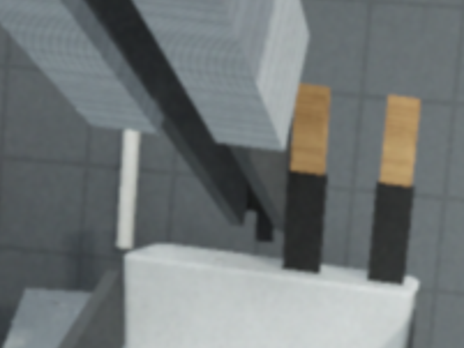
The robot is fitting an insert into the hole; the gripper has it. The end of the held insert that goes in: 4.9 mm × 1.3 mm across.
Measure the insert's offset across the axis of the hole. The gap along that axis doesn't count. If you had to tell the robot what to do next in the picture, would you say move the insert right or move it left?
I'd say move it left.
